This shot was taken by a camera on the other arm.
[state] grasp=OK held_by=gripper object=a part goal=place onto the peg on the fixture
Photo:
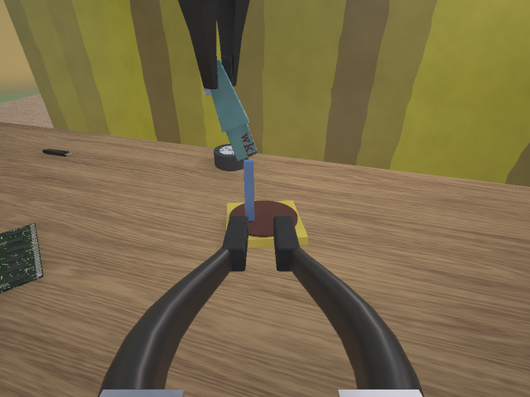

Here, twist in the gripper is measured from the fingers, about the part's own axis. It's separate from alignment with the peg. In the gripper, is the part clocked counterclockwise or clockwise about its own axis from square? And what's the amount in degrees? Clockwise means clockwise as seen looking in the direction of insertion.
Counterclockwise, 30°

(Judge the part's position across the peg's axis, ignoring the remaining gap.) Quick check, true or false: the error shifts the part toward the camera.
True

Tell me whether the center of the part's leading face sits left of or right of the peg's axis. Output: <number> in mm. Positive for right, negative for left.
-1

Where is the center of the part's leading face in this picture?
[247, 155]

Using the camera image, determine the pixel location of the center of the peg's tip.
[248, 159]

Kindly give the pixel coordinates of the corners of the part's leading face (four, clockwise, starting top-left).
[237, 157], [257, 150], [257, 153], [237, 161]

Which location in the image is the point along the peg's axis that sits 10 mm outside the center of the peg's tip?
[248, 148]

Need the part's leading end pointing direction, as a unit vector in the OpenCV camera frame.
[0.33, 0.85, 0.42]

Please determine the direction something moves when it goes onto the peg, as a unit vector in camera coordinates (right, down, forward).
[0.00, 0.89, 0.45]

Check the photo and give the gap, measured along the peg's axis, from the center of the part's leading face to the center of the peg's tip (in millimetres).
18 mm

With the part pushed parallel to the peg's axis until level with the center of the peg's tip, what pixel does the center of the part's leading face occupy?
[247, 179]
